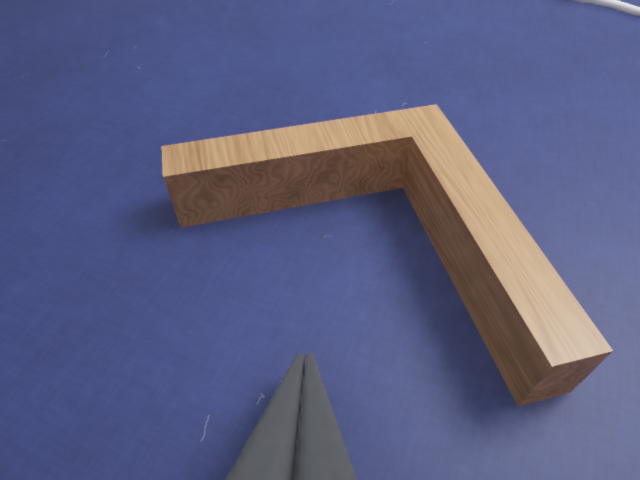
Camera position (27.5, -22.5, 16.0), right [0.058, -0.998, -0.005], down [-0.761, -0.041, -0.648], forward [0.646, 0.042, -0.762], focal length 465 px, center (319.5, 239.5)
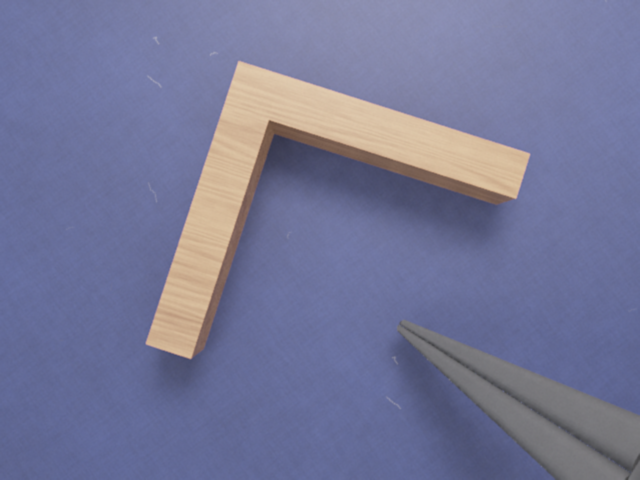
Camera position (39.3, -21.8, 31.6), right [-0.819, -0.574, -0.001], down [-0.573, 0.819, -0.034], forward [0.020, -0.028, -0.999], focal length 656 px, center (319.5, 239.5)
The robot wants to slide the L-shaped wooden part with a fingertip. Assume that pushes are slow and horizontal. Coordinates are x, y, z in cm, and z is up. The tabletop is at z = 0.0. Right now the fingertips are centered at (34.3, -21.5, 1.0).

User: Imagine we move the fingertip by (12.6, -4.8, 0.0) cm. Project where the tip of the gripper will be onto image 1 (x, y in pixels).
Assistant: (417, 144)

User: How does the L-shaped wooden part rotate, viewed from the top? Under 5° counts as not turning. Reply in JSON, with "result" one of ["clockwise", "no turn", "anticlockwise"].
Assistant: {"result": "no turn"}

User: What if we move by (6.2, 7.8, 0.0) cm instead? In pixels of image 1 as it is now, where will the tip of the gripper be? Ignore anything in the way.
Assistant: (139, 226)
